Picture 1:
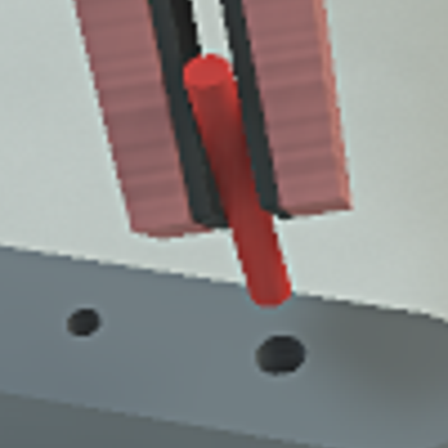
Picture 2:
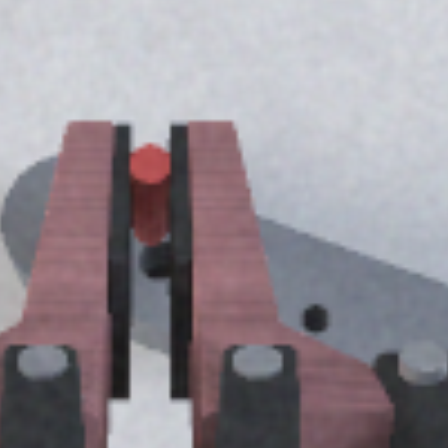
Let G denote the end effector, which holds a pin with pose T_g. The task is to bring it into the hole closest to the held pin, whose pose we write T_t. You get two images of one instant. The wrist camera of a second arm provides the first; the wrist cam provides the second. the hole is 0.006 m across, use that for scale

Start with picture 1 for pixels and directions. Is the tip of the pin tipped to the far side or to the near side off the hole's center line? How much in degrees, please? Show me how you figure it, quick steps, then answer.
Tip at [270, 291]
30 mm back along its center line: [206, 70]
If it were straight, that would be at [216, 81]
The difference has a component of 13.2 px to the far side
At about 7.18 px/mm, that's 13.2 / 7.18 = 1.8 mm
Its back end leans asin(1.8 / 30) = 3° that way, so its tip points to the near side
=> Near side, 3°

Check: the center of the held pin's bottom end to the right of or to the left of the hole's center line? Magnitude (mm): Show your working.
Tip at [270, 291], hole at [280, 355]
Gap along the axis ≈ 11.8 mm
Pushed straight in, it lands at [288, 360]
Its miss has a component of 6.5 px right
Scale that way ≈ 8.58 px/mm
Offset = 6.5 / 8.58 = 0.8 mm
=> Right, 0.8 mm
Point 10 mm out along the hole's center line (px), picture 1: [265, 297]
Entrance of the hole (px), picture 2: [158, 260]
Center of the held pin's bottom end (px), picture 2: [150, 229]
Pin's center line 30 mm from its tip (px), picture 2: [150, 163]
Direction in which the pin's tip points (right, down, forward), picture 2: [0.01, 0.36, 0.93]
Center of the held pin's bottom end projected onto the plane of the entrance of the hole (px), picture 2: [152, 253]
